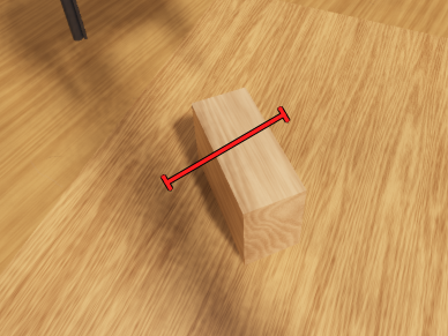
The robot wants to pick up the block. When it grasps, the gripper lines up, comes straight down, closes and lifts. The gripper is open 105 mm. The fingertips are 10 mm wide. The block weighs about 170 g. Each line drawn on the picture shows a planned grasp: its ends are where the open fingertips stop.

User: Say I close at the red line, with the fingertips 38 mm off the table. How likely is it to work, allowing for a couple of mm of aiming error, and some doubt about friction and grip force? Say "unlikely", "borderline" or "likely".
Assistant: likely
